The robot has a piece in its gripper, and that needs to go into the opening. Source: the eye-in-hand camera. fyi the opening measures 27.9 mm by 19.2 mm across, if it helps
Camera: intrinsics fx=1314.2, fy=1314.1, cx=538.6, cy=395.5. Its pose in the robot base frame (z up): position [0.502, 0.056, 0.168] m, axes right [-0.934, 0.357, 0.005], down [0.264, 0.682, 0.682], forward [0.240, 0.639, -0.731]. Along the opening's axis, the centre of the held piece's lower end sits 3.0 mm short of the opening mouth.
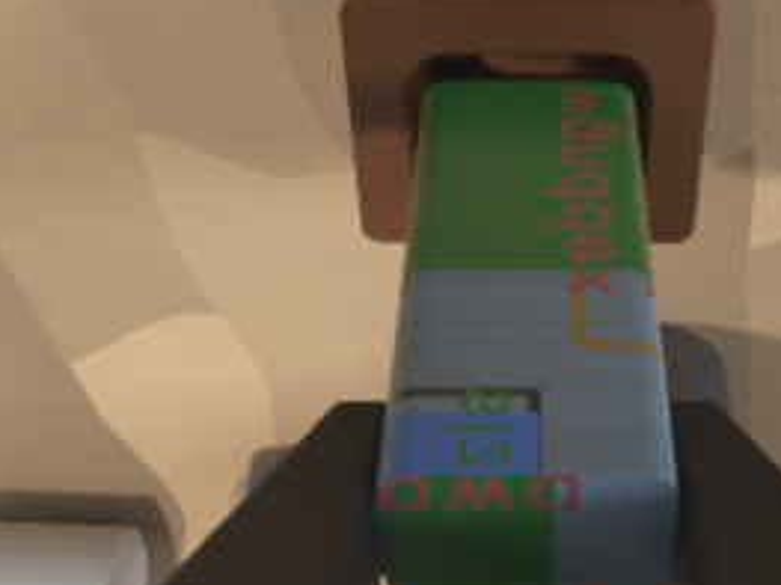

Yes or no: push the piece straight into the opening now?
Yes. It's lined up and straight, so slide it straight in.
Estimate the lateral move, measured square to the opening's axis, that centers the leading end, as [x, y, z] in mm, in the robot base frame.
[0.1, 0.3, 0.0]
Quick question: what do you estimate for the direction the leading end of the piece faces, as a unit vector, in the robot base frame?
[0.00, 0.01, -1.00]
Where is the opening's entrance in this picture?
(528, 130)
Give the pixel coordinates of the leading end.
(528, 142)
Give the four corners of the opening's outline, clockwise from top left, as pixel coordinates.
(406, 57), (650, 58), (640, 198), (416, 197)
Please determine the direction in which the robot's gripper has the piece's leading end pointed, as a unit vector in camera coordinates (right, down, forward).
[-0.01, -0.68, 0.74]
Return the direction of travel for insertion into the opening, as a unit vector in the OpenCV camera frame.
[-0.01, -0.68, 0.73]
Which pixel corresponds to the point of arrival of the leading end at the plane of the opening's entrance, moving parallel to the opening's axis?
(528, 128)
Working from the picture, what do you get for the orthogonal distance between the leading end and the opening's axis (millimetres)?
0.3
